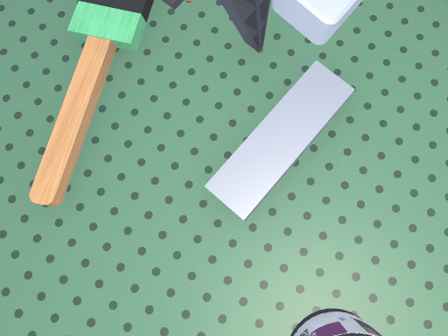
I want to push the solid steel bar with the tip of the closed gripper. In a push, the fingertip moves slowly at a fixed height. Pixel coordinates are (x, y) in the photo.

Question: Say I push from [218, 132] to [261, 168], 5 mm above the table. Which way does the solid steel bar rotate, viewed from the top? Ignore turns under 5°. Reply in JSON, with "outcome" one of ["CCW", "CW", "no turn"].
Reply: {"outcome": "CCW"}
